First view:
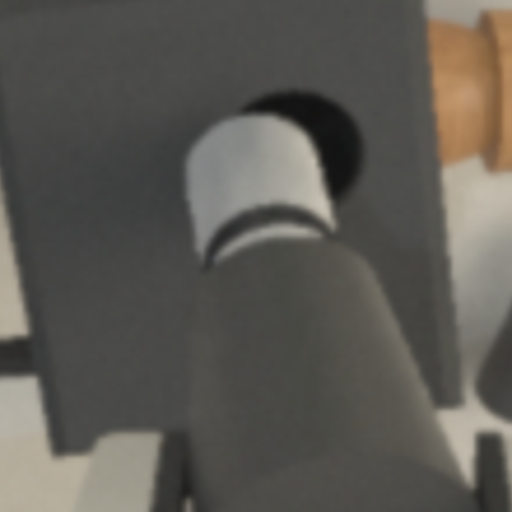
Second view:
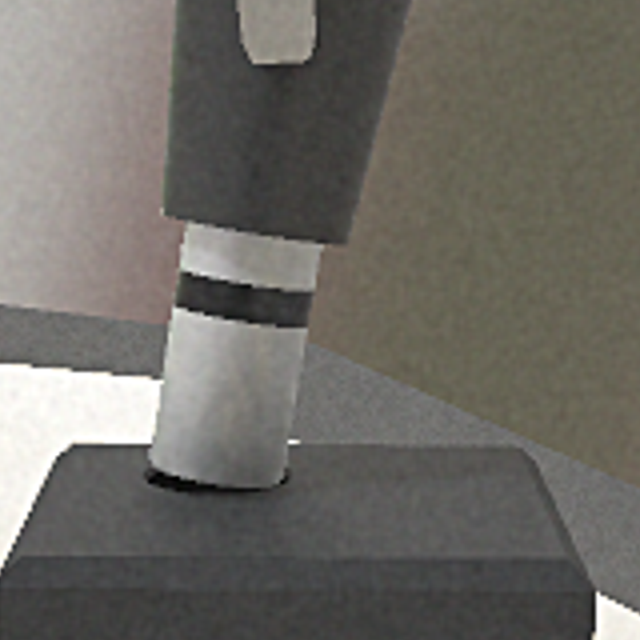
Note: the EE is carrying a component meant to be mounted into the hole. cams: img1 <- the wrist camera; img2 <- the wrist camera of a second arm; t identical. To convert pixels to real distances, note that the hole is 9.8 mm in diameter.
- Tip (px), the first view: (250, 167)
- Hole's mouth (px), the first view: (292, 157)
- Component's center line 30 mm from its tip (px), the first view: (315, 451)
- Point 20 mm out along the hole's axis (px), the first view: (306, 296)
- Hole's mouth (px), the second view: (218, 474)
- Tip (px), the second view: (215, 472)
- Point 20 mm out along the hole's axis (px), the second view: (217, 188)
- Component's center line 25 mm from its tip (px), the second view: (274, 107)
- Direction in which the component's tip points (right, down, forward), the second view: [-0.16, 0.98, 0.13]
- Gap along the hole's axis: 1 mm
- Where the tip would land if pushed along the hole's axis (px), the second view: (215, 485)
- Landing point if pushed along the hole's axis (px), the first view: (249, 161)
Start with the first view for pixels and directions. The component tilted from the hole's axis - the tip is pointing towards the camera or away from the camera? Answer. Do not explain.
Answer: Towards
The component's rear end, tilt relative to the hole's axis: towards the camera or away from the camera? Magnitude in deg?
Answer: Away, 8.8°
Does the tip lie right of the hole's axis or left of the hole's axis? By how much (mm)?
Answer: Left, 3 mm
